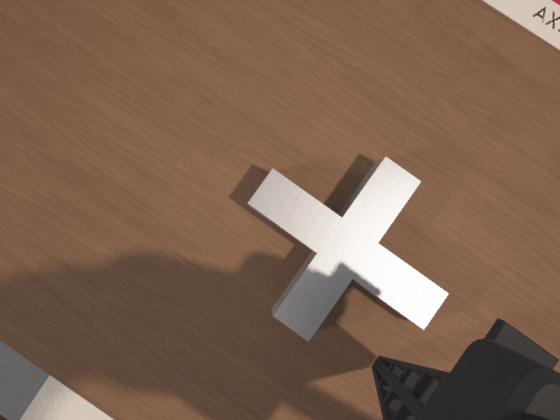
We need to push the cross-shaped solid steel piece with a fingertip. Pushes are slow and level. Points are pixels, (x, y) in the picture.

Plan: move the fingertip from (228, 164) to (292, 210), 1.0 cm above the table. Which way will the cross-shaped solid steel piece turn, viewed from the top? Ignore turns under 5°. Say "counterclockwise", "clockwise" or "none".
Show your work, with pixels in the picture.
In the picture, it goes mostly right.
The center of mass is at (343, 247).
The push's line passes through the center of mass.
Pushing right, through the center of mass, slides it with almost no turn.
Answer: none
